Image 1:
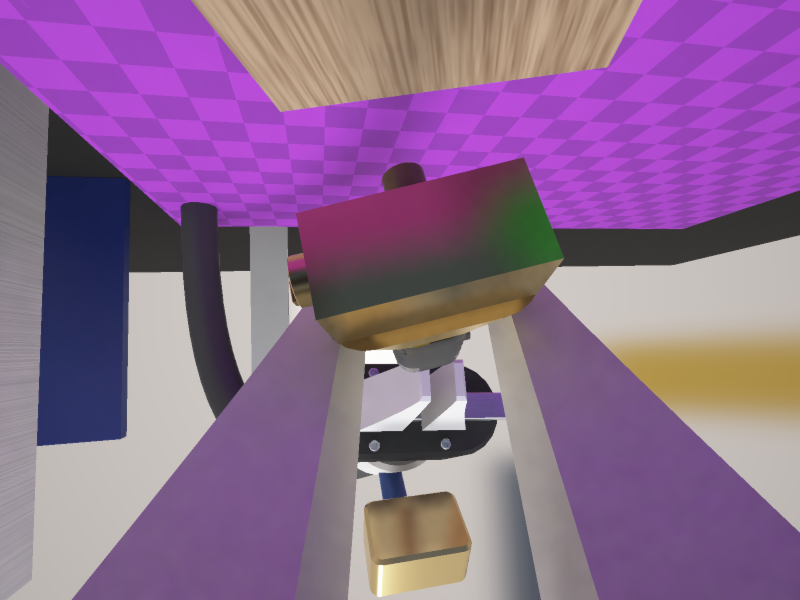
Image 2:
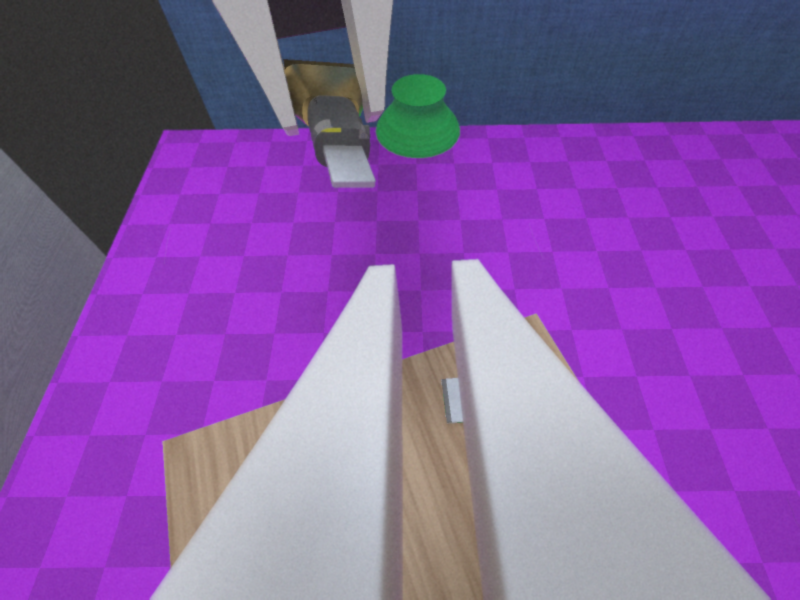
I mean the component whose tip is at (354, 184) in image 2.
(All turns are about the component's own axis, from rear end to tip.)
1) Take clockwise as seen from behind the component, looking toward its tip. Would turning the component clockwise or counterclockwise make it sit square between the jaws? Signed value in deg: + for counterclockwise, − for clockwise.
-12
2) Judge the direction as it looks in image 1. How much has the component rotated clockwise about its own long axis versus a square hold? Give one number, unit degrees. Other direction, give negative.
-12
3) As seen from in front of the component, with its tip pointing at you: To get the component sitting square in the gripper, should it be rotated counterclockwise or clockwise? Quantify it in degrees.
12 deg counterclockwise
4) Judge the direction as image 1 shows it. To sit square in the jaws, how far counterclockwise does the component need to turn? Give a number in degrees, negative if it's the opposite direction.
-12
